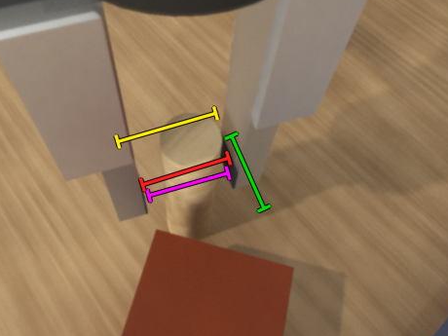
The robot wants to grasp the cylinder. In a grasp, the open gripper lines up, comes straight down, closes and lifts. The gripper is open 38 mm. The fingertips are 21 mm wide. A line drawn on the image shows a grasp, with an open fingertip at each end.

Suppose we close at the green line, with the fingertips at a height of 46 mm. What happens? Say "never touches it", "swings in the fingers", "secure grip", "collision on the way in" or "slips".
never touches it
